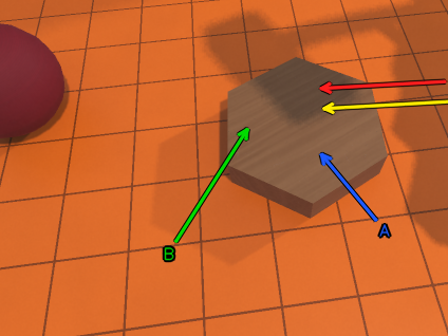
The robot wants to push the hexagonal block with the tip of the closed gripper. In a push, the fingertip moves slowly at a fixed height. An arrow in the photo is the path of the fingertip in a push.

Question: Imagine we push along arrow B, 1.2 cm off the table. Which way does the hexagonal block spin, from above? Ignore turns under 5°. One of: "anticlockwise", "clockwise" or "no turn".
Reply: clockwise
